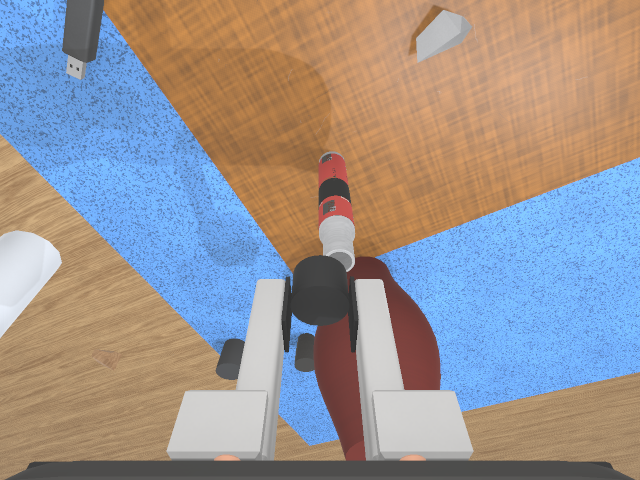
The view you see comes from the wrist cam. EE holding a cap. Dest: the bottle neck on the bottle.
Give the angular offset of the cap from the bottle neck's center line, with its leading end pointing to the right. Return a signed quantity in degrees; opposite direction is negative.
0
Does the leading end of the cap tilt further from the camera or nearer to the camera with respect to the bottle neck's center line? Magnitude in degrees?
2° nearer
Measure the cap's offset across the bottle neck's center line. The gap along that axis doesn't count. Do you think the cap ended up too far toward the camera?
Yes
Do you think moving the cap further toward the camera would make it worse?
Yes
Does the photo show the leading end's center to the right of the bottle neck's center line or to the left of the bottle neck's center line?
Left
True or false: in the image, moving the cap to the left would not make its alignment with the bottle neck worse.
False
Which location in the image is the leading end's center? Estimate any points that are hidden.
(319, 275)
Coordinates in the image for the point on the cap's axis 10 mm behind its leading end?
(319, 293)
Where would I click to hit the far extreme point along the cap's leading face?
(321, 293)
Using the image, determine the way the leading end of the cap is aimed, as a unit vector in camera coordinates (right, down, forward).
[0.00, -0.61, 0.79]
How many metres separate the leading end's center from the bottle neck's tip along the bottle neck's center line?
0.0241 m
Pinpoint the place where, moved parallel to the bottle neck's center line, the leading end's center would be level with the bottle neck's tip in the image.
(319, 239)
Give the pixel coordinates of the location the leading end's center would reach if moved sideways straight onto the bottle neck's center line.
(341, 299)
